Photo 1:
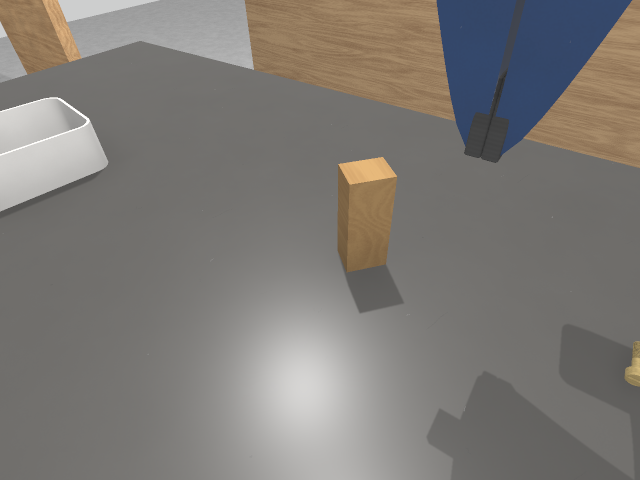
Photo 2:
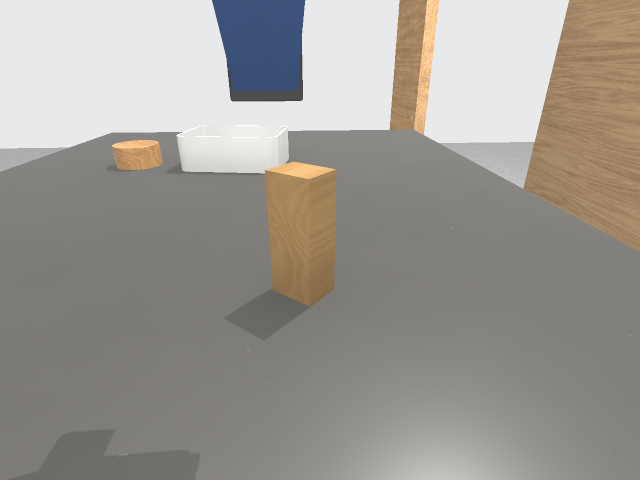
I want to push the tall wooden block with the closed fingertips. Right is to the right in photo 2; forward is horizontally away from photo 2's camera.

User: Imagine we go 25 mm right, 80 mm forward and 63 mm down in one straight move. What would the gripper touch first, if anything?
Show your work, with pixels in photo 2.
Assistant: Path of the gripper's tip: [268, 99] to [337, 205]
Height above the table: 109 mm to 46 mm
After 64 mm, a finger hits the tall wooden block at [312, 178].
Answer: The tall wooden block
